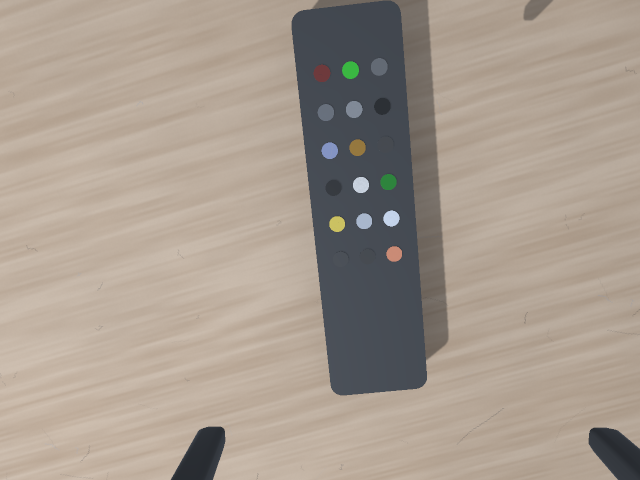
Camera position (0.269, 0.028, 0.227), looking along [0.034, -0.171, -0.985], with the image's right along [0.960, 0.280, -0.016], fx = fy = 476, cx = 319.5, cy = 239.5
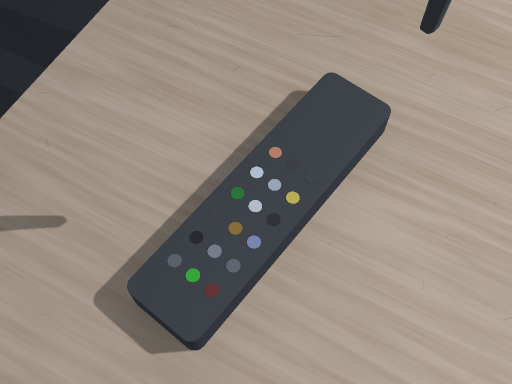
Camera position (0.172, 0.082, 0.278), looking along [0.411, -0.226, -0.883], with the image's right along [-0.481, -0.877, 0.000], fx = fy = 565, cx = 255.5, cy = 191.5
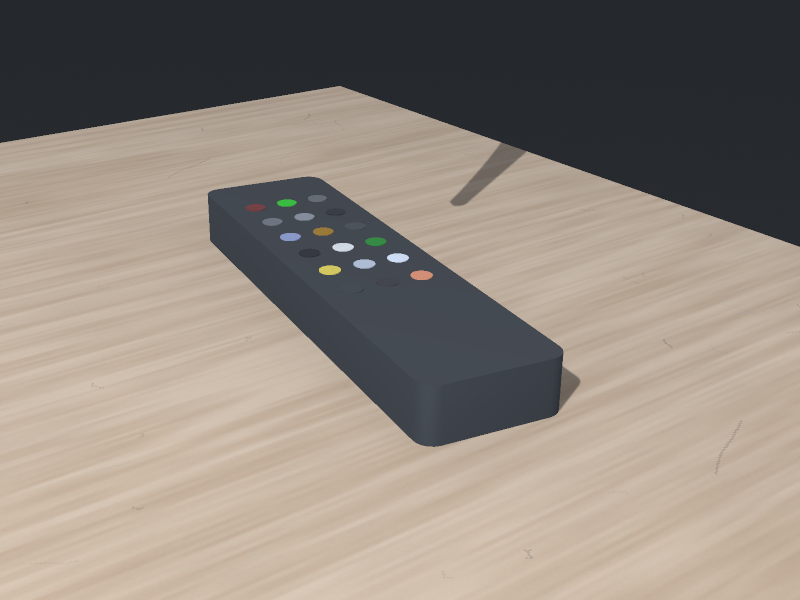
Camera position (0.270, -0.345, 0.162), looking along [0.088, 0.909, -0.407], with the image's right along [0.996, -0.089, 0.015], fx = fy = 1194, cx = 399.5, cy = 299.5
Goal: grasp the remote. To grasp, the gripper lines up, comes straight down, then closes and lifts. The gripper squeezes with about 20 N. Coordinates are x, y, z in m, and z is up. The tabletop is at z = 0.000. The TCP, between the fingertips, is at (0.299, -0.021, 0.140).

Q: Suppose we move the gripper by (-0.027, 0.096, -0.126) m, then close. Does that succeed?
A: Yes.
